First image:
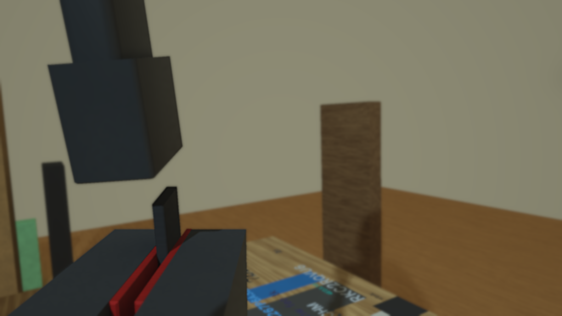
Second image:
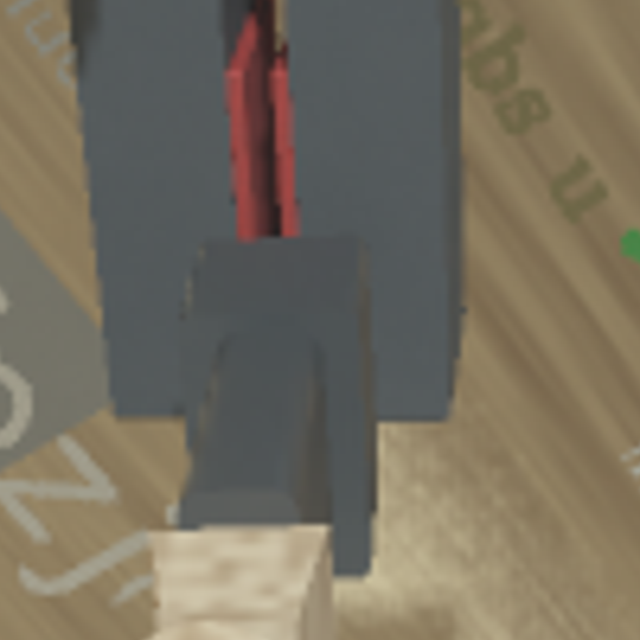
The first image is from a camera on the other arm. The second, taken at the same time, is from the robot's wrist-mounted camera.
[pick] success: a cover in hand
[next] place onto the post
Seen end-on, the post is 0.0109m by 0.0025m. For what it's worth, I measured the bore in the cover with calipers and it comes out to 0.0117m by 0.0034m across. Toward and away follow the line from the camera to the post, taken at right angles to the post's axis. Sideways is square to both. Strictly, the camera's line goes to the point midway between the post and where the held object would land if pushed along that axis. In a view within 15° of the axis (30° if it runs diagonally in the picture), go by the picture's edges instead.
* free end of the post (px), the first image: (165, 195)
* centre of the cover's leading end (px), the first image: (136, 163)
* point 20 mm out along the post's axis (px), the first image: (156, 100)
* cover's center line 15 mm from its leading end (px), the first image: (122, 87)
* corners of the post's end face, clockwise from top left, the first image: (166, 186), (177, 186), (163, 205), (150, 205)
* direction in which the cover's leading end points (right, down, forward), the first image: [0.07, 0.96, 0.28]
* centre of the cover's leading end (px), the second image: (291, 365)
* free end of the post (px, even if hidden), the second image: (257, 369)
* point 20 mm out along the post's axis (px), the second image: (224, 452)
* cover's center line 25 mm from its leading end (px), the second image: (272, 474)
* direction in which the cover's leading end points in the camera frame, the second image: [0.04, -0.49, 0.87]
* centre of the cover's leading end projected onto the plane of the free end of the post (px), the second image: (302, 334)
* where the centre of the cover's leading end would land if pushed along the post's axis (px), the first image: (140, 200)

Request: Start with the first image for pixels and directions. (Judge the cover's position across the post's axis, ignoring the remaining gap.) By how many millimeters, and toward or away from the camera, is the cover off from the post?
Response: 1.7 mm toward the camera.

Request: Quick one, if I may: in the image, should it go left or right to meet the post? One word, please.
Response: right

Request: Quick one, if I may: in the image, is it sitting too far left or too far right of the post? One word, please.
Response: left

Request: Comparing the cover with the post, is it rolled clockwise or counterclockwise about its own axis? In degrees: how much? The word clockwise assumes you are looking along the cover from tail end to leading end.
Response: 1° counterclockwise
